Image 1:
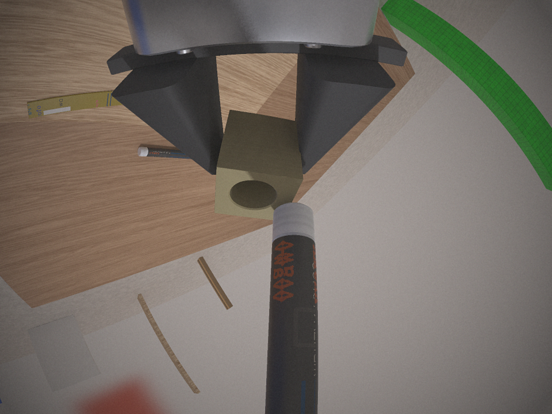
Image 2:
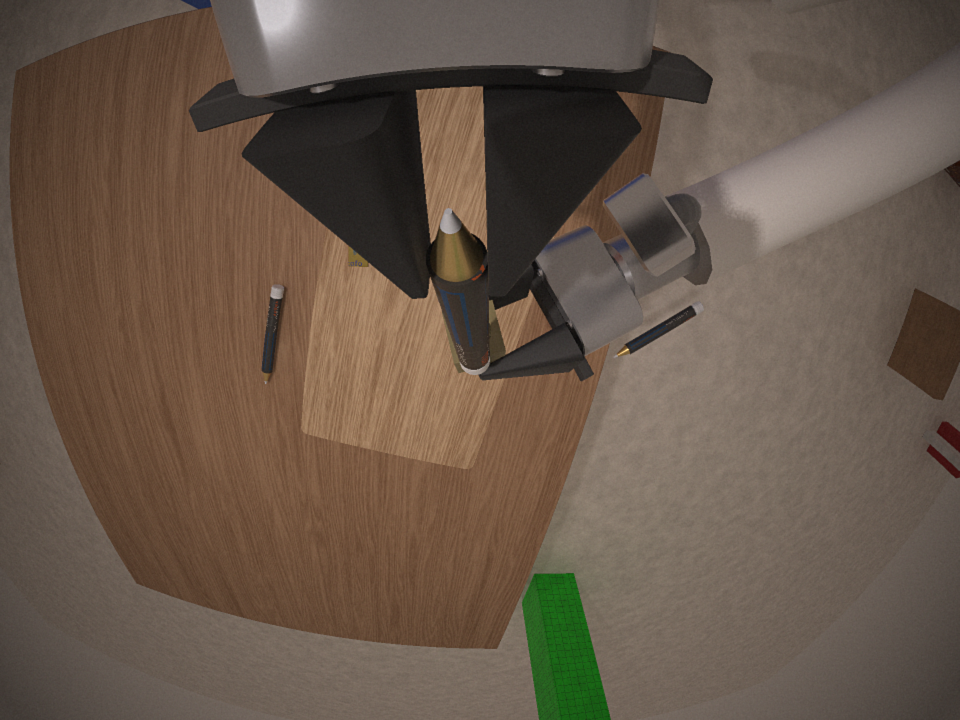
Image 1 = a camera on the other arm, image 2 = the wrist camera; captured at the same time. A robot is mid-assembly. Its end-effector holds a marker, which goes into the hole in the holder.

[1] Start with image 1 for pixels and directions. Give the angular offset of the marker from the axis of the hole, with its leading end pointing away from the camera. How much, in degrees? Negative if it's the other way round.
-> 1
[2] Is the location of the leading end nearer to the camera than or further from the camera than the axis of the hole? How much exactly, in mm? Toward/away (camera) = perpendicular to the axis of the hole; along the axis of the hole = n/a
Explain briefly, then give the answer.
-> Image 1: leading end at [293, 212], hole at [253, 196]
Image 2: leading end at [474, 360], hole at [474, 329]
Let g be the gap along the axis, d the offset away from image 1's camera, and s the offset to the right in image 1
s ≈ 14.5 mm
In image 1 it looks 5.0 mm out along the axis: 0.81 g + 0.59 d - 0.06 s = 5.0
In image 2 it looks -2.1 mm across the axis (right is positive): -0.95 d + 0.32 s = -2.1
Solving: g = 2.1 mm, d = 7.1 mm
Answer: Further, 7.1 mm
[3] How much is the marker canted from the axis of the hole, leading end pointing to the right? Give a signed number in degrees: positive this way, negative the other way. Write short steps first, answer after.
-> Leading end at [293, 212]
50 mm back along its center line: [292, 355]
If it were straight, that would be at [298, 354]
The difference has a component of 5.6 px to the left
At about 3.4 px/mm, that's 5.6 / 3.4 = 1.6 mm
Its rear end leans asin(1.6 / 50) = 2° that way, so its leading end points to the right
Answer: 2
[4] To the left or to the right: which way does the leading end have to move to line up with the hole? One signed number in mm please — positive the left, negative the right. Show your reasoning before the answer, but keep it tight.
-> Leading end at [293, 212], hole at [253, 196]
Gap along the axis ≈ 2.0 mm
Pushed straight in, it lands at [293, 207]
Its miss has a component of 40.1 px to the right
Scale that way ≈ 2.75 px/mm
Offset = 40.1 / 2.75 = 14.6 mm
Answer: 14.6
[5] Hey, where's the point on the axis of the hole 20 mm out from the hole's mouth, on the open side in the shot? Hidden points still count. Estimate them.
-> [250, 248]
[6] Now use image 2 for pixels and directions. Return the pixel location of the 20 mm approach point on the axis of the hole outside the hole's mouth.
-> [473, 319]
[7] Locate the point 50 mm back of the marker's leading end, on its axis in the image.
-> [469, 332]
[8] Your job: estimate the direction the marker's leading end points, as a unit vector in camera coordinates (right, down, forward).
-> [0.03, 0.21, 0.98]
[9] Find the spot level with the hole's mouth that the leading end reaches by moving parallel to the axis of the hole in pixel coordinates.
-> [475, 361]
